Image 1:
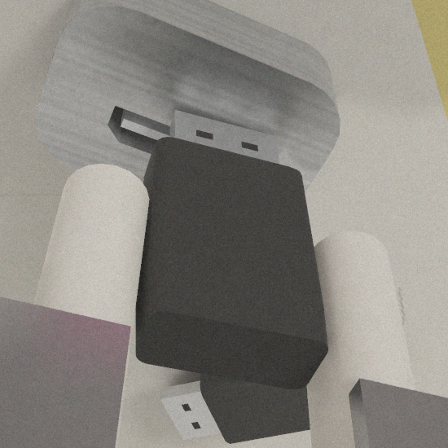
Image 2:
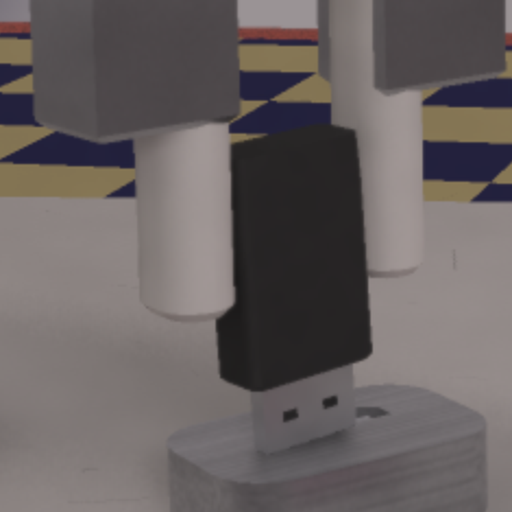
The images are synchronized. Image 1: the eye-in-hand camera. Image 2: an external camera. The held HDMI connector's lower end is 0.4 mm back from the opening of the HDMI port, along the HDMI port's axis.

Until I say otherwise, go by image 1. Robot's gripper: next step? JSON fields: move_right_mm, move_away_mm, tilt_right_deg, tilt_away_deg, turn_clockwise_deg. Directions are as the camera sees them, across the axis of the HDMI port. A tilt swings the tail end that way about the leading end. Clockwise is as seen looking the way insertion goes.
{"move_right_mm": -8.1, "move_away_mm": 1.7, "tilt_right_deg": -2, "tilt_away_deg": -1, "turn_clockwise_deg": 6}
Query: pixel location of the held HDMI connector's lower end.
[220, 135]
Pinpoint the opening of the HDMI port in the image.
[160, 140]
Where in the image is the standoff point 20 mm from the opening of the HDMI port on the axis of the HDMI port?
[150, 235]
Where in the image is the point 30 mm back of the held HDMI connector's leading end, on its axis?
[229, 294]
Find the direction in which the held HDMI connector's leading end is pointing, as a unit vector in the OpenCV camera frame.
[-0.04, -0.70, 0.71]
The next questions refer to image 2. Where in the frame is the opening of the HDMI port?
[332, 419]
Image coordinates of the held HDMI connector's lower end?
[302, 436]
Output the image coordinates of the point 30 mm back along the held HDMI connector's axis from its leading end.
[285, 205]
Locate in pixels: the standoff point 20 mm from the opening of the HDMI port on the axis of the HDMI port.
[327, 269]
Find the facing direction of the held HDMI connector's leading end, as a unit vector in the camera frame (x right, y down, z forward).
[0.06, 0.98, 0.18]
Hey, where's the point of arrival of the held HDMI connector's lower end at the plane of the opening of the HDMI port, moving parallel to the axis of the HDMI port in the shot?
[302, 440]
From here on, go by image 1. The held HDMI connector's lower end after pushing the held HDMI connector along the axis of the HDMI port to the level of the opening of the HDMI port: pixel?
[221, 133]
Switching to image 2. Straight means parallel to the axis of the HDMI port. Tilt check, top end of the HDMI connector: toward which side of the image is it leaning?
Left
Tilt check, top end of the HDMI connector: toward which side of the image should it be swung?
Right
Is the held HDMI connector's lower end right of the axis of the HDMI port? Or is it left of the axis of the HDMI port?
left
